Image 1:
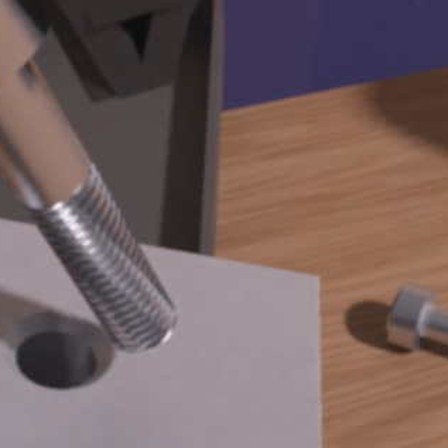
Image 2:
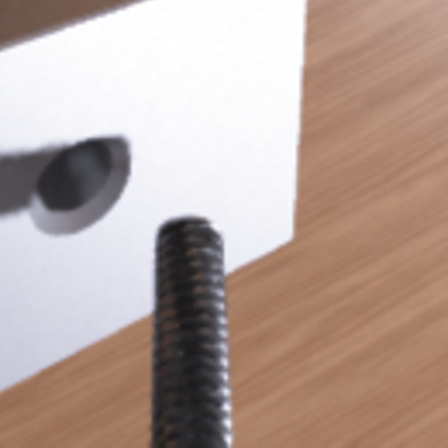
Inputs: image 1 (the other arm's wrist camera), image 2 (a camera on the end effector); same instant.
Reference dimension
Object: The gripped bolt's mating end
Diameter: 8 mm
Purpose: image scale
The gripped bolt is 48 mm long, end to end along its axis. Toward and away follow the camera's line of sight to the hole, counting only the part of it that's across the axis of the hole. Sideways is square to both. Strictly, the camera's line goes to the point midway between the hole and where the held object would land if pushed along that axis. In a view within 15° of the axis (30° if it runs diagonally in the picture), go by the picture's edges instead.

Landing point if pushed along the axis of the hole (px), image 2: (152, 177)
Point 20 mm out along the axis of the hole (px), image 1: (75, 216)
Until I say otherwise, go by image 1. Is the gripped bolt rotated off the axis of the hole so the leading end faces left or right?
Right
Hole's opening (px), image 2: (81, 186)
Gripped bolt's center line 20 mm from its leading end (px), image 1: (70, 206)
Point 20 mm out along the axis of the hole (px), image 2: (163, 337)
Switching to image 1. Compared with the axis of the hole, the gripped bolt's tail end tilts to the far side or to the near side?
Near side
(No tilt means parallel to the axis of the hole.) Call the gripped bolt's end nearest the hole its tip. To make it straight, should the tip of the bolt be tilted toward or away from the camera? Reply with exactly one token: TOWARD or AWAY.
TOWARD
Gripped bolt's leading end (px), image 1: (144, 326)
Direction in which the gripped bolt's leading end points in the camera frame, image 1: [0.32, 0.53, 0.78]
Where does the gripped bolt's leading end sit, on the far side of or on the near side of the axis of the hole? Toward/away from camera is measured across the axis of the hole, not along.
Near side
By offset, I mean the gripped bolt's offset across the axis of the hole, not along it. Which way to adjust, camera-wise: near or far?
Far.
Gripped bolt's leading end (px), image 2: (188, 235)
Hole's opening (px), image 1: (57, 349)
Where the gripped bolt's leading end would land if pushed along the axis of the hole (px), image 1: (133, 381)
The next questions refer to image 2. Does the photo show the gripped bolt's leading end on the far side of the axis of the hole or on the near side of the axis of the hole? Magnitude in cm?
0.6 cm to the far side
